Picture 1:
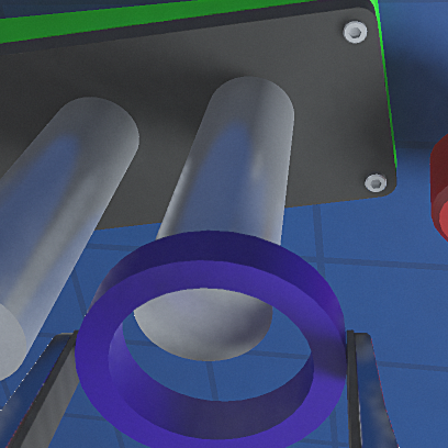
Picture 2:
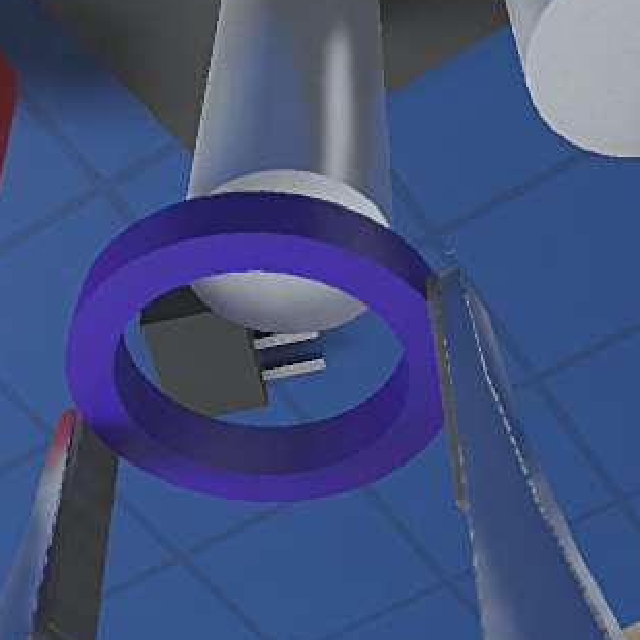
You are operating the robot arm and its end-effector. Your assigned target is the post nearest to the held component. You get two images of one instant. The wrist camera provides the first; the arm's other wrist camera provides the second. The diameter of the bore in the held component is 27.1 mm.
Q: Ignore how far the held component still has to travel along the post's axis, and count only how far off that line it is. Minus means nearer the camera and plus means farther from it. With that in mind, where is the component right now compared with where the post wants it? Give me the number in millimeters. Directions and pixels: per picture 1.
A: -3 mm

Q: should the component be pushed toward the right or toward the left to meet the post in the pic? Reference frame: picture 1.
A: toward the left

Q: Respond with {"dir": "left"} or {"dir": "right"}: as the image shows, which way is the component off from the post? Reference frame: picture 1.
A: {"dir": "right"}

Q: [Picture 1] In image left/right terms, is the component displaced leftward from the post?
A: No
